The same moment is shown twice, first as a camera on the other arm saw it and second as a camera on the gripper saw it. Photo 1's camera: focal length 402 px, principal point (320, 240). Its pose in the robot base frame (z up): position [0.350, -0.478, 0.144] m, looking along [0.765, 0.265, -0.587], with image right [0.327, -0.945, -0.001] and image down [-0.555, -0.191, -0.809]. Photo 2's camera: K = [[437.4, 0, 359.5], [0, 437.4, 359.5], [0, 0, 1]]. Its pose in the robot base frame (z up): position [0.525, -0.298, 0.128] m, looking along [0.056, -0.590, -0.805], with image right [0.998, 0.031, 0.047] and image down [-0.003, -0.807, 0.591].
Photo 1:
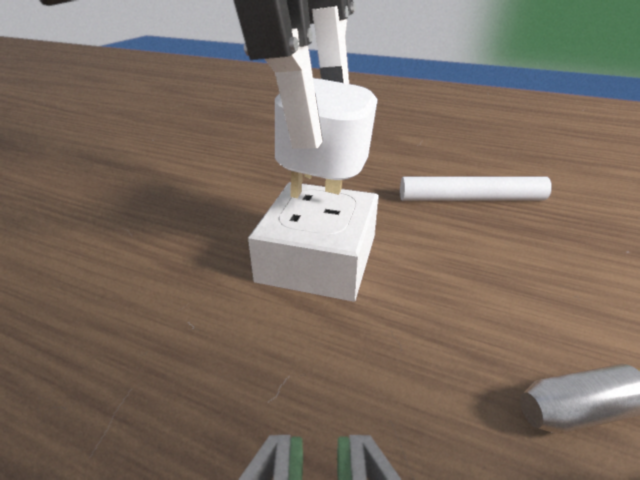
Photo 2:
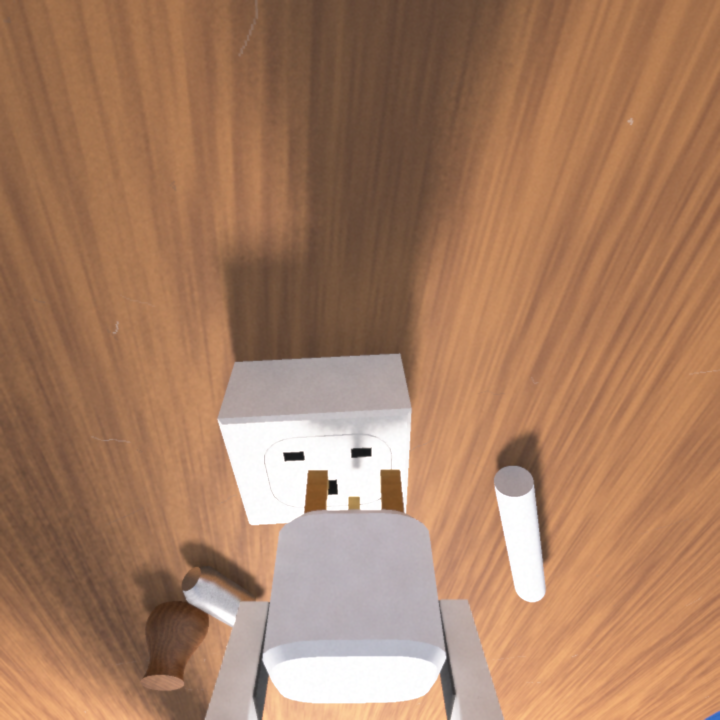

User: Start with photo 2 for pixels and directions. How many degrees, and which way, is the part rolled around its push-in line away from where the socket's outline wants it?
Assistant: 2° clockwise.
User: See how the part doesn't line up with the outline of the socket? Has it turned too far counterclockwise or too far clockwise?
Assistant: clockwise
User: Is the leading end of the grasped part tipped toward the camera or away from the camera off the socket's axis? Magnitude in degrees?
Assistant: toward, 5°
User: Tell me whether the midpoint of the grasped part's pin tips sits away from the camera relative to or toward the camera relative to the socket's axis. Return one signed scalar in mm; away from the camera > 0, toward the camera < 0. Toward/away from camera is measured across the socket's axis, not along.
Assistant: -2.0
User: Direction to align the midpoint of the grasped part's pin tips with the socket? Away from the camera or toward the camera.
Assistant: away
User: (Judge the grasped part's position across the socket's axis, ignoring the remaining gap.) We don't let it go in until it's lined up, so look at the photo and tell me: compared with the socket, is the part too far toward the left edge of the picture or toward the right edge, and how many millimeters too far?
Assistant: Toward the right edge, 7.9 mm
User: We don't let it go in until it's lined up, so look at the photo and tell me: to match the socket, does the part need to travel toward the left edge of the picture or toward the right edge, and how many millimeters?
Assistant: Toward the left edge, 7.9 mm
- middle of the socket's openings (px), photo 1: (318, 209)
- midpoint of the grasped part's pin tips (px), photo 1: (319, 189)
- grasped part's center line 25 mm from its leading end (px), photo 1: (323, 146)
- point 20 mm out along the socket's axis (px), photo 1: (318, 176)
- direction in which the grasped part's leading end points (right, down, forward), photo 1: [-0.07, 0.77, 0.63]
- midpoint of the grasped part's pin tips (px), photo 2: (354, 489)
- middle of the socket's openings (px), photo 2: (329, 473)
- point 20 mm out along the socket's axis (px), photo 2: (329, 526)
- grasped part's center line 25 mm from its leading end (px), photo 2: (354, 568)
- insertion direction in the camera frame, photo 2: [-0.05, -0.59, 0.81]
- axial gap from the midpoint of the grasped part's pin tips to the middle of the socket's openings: 8.2 mm
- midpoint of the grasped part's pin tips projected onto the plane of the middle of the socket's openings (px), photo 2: (353, 469)
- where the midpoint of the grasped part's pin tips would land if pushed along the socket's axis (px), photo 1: (319, 202)
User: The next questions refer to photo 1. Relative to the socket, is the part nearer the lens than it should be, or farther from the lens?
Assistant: Farther
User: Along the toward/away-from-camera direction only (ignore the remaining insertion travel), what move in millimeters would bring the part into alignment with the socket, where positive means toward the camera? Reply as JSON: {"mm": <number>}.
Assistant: {"mm": 8.2}
